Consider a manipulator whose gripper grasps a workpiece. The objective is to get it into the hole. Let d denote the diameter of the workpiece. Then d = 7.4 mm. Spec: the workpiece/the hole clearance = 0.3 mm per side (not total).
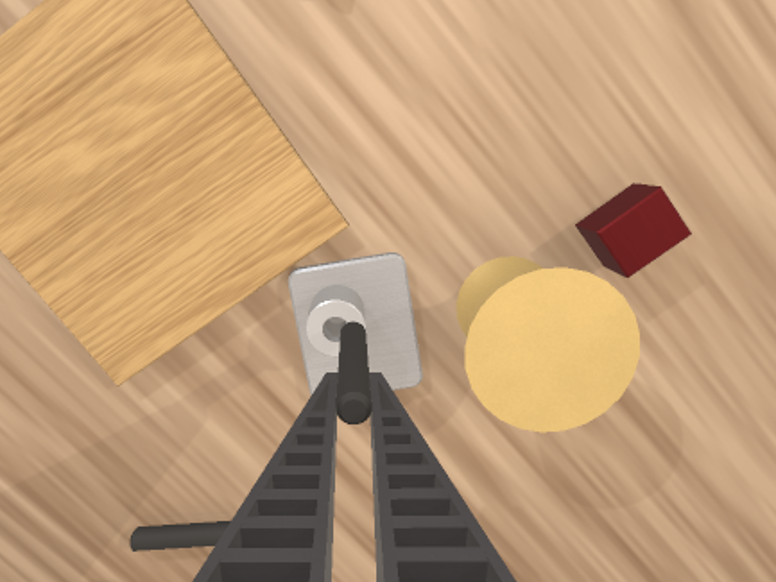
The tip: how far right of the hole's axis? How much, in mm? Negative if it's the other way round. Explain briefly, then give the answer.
Tip at (353, 332), hole at (335, 329)
Gap along the axis ≈ 6.1 mm
Pushed straight in, it lands at (353, 323)
Its miss has a component of 17.3 px right
Scale that way ≈ 3.33 px/mm
Offset = 17.3 / 3.33 = 5.2 mm
=> 5.2
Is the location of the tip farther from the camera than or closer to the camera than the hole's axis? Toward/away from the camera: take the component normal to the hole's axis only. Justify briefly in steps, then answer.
Tip at (353, 332), hole at (335, 329)
Gap along the axis ≈ 6.1 mm
Pushed straight in, it lands at (353, 323)
Its miss has a component of 6.2 px closer to the camera
Scale that way ≈ 3.15 px/mm
Offset = 6.2 / 3.15 = 2.0 mm
=> closer
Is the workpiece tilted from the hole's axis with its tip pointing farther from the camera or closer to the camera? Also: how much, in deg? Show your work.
If it were straight, the workpiece would be seen about 24° from end-on
It's seen about 24° from end-on
Its back end leans 24 - 24 = 0°
=> 0°
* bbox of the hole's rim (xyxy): [322, 316, 348, 341]
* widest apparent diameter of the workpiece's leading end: 18 px
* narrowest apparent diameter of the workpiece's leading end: 17 px
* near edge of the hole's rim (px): (336, 316)
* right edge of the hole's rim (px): (348, 329)
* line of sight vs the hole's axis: 24°
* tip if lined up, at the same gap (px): (334, 338)
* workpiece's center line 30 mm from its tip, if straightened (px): (353, 389)
